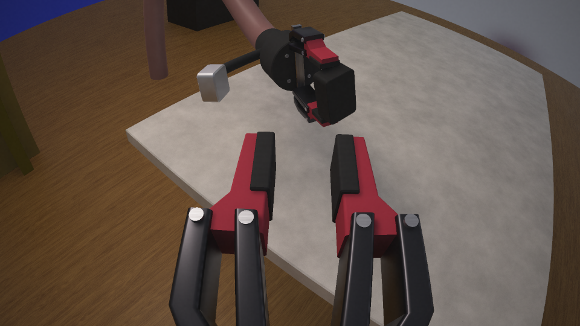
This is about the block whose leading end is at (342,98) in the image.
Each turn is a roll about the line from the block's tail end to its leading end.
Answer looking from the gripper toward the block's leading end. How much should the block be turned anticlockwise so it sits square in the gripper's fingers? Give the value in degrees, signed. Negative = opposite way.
9
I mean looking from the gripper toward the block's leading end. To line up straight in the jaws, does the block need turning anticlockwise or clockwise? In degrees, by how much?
9 deg anticlockwise
